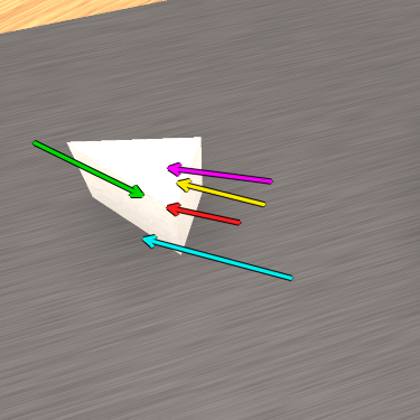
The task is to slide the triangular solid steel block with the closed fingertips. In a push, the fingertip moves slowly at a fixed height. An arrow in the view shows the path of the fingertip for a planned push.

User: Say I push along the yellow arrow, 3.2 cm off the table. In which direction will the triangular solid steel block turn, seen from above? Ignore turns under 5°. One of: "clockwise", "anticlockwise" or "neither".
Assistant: neither

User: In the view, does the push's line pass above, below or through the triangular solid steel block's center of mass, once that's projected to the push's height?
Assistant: Through it

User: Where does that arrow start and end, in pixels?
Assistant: From (263, 204) to (179, 183)
